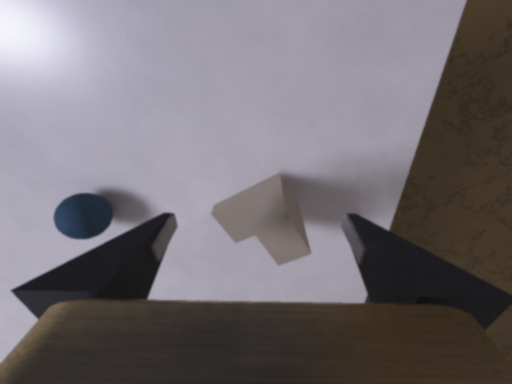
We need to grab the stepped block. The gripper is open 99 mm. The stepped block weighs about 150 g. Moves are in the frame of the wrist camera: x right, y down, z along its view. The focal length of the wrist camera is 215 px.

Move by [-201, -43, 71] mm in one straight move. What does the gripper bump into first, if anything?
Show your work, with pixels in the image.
Path of the gripper's tip: [258, 219] to [40, 163]
Height above the table: 104 mm to 27 mm
Nothing is in the way.
Answer: Nothing

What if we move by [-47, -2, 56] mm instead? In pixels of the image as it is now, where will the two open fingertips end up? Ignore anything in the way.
[145, 208] and [260, 209]

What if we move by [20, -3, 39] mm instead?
[220, 209] and [347, 209]
